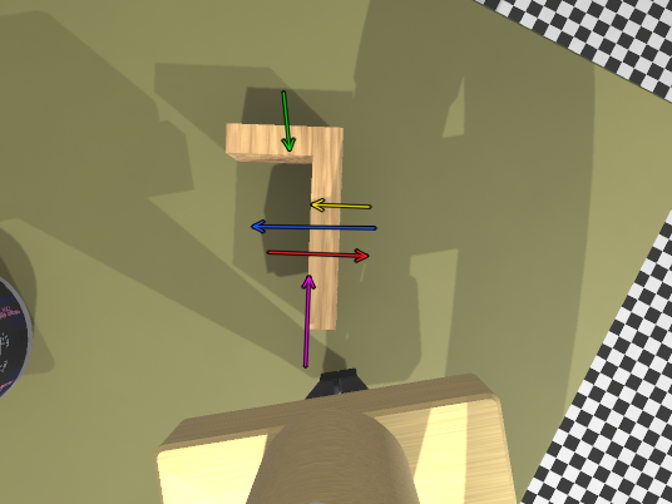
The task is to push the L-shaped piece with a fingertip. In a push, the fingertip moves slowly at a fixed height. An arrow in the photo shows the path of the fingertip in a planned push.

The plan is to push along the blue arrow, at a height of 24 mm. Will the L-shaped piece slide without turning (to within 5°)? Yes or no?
No
